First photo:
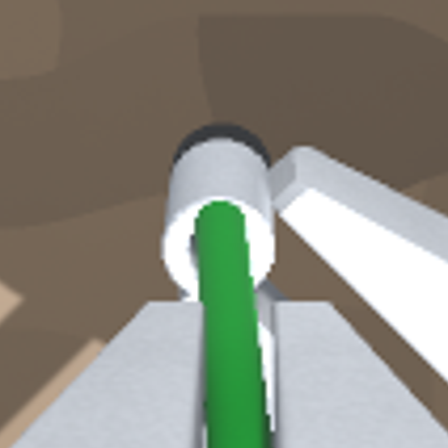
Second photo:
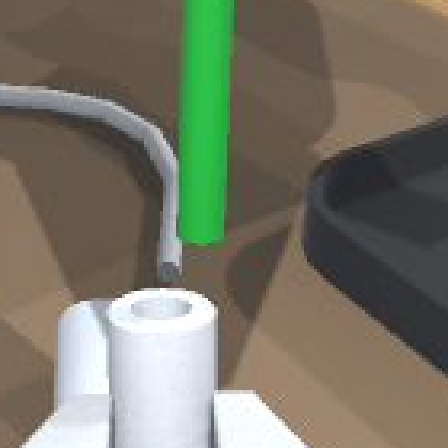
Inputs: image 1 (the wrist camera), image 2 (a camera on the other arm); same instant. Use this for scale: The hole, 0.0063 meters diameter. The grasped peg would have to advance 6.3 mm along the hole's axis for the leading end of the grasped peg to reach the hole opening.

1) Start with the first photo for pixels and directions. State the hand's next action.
Tilt the grasped peg's rear end 3° left, pivoting on its tip. Move the grasped peg 5.6 mm to the far side. Then guide it straight in.
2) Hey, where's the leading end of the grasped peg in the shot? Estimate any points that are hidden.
[220, 222]
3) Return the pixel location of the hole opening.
[217, 250]
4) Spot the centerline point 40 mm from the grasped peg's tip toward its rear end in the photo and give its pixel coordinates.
[236, 416]
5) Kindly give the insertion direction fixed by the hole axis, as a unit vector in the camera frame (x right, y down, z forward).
[0.01, -0.30, 0.95]
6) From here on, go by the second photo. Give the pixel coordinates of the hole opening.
[161, 307]
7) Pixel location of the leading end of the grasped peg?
[200, 237]
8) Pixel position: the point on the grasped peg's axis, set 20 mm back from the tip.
[206, 50]
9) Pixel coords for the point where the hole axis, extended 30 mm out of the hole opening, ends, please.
[156, 20]
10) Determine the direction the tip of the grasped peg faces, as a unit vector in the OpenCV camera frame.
[-0.02, 0.94, 0.34]
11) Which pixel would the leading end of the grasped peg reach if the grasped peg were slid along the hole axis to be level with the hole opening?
[200, 293]
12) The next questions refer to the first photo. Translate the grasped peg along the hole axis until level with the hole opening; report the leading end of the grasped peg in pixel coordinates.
[221, 199]
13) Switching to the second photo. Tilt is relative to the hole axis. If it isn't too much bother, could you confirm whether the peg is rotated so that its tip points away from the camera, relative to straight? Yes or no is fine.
Yes
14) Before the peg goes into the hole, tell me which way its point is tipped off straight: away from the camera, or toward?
Away
